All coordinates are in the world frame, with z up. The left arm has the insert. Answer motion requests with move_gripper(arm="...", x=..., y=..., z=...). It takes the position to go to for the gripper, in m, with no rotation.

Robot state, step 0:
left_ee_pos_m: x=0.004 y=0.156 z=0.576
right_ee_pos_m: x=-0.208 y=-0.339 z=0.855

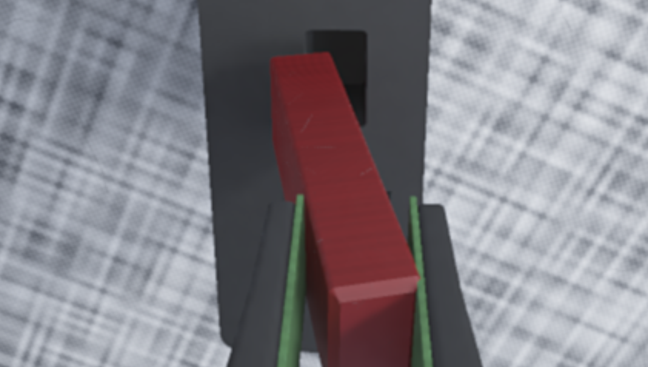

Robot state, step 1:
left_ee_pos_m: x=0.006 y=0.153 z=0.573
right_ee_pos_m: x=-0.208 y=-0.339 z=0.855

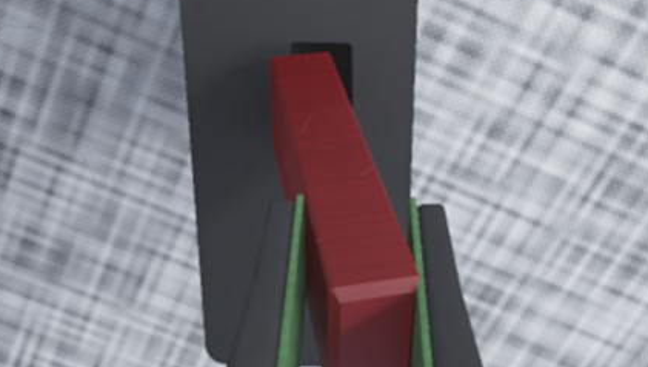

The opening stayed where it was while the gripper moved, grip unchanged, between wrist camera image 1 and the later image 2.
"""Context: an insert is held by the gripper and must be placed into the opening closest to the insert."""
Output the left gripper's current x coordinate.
0.006 m
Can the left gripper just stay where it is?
move_gripper(arm="left", x=0.006, y=0.153, z=0.573)
